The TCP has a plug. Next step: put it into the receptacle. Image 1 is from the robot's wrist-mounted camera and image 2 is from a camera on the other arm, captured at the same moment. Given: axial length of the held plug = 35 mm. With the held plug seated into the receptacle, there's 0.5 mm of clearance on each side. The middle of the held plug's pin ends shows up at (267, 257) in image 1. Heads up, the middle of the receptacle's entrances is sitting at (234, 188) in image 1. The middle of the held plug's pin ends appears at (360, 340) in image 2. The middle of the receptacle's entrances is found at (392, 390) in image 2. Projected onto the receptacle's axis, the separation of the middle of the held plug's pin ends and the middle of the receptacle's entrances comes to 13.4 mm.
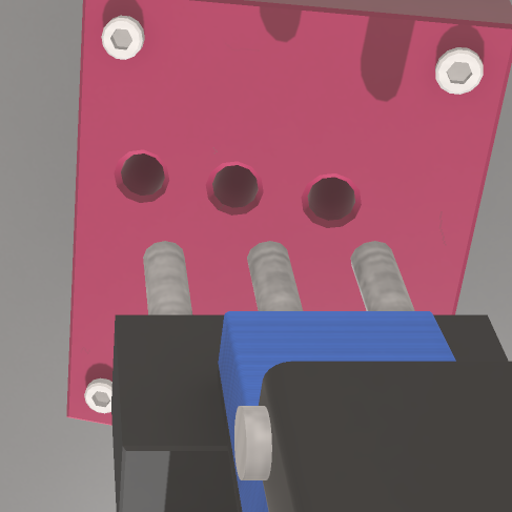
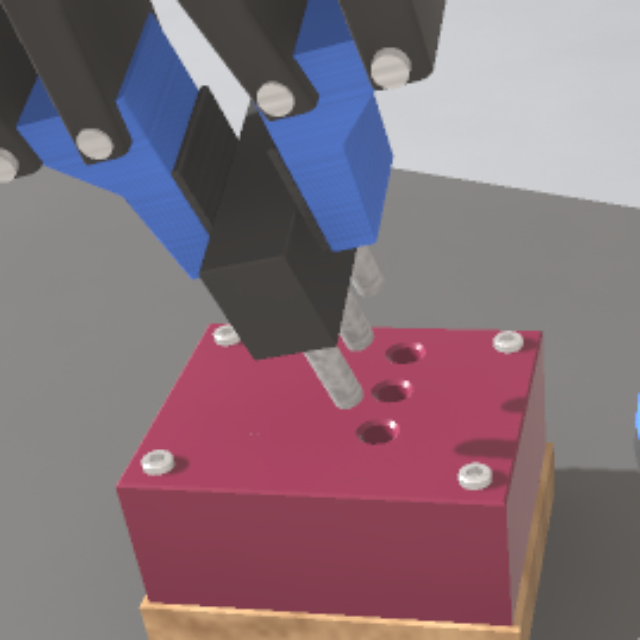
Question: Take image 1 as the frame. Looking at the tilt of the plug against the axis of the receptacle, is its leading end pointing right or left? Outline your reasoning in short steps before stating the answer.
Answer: Leading end at (267, 257)
10 mm back along its center line: (281, 314)
If it were straight, that would be at (257, 294)
The difference has a component of 28.6 px right
At about 9.4 px/mm, that's 28.6 / 9.4 = 3.0 mm
Its rear end leans asin(3.0 / 10) = 17° that way, so its leading end points left
Answer: left
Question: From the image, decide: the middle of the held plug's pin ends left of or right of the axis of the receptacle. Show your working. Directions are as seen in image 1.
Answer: Leading end at (267, 257), receptacle at (234, 188)
Gap along the axis ≈ 13.4 mm
Pushed straight in, it lands at (278, 214)
Its miss has a component of 50.2 px right
Scale that way ≈ 8.0 px/mm
Offset = 50.2 / 8.0 = 6.3 mm
Answer: right
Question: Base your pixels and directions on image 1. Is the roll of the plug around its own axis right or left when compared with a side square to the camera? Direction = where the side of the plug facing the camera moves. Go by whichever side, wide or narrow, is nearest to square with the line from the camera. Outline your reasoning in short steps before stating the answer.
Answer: Across its leading end, its midline runs from (145, 257) to (390, 257)
Square to the camera, that would run from (148, 284) to (391, 228)
So it's rolled about 17° right
Answer: right
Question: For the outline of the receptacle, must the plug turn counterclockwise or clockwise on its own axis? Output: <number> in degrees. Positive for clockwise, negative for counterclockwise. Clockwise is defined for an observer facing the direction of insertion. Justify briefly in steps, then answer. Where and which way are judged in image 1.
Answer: Across its leading end, its midline runs from (145, 257) to (390, 257)
Matched to the receptacle, that would run from (145, 257) to (390, 257)
So it's rolled about 0°
Answer: 0
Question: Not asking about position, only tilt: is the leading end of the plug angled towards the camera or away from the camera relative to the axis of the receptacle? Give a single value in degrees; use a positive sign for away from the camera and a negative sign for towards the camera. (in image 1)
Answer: -11
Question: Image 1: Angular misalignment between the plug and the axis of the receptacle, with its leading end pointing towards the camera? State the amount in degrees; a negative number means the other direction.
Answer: 11
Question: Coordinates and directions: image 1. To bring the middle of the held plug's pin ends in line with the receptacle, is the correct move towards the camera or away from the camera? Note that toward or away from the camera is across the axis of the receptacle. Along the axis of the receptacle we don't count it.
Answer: towards
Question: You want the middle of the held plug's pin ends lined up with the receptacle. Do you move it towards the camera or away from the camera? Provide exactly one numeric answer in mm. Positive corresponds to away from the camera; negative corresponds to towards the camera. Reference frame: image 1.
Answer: -1.6
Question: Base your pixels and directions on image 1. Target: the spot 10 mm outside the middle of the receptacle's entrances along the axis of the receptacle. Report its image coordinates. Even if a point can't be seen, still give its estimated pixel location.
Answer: (223, 218)
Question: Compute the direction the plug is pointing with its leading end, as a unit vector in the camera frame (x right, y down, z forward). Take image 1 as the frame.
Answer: [0.00, -0.64, 0.77]
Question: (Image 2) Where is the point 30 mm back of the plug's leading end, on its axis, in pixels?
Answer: (280, 198)
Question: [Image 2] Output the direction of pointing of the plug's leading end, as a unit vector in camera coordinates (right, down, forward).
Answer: [0.35, 0.55, 0.76]
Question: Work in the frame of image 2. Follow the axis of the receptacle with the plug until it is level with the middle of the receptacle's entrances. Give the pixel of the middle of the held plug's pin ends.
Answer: (369, 409)
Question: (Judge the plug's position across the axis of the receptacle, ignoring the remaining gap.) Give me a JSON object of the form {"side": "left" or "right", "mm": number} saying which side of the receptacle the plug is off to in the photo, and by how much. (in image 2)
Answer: {"side": "left", "mm": 4.2}
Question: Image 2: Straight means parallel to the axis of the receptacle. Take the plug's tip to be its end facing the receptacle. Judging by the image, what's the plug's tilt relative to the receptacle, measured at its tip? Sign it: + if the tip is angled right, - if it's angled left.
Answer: 17°
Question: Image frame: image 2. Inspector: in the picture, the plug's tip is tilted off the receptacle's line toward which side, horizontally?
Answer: Right
